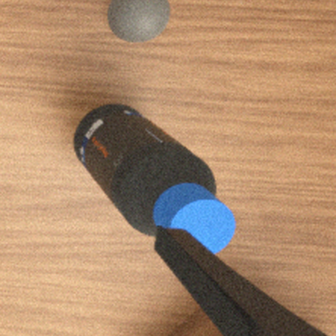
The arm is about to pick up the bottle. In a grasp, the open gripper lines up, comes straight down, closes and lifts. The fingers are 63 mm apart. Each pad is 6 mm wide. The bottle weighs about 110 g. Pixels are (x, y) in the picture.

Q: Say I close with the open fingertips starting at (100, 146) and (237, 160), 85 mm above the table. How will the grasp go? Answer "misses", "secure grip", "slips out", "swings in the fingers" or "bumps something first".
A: misses
